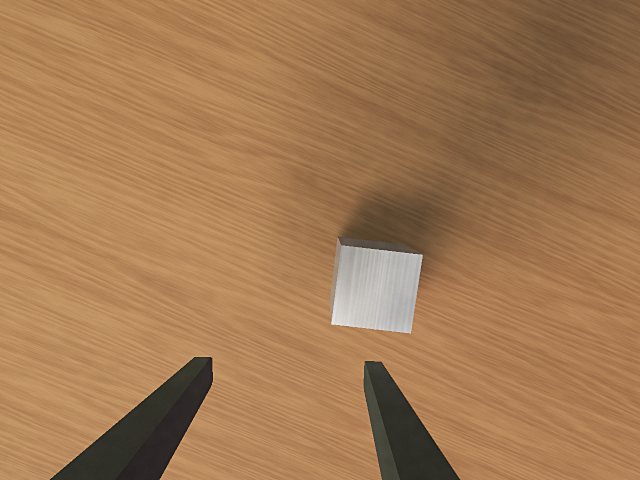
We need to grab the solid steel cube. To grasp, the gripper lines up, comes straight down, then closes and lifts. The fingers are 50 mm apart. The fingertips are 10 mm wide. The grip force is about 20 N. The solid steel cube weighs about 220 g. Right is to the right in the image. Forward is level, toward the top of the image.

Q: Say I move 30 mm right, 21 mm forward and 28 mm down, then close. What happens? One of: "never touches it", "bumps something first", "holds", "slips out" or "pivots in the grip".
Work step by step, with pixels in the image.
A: Open fingertips: (307, 286) and (431, 289)
Their height above the table: 21 mm
Way in: clear.
The fingers overlap it by 10 mm from their tips.
Width at the pads: 30 mm
Once gripped, the pads press on it about 5° from head-on.
Weight: about 220 g
Center of mass: (370, 280), 2 mm horizontally from the middle of where it's gripped
The pads can hold that.
Answer: holds
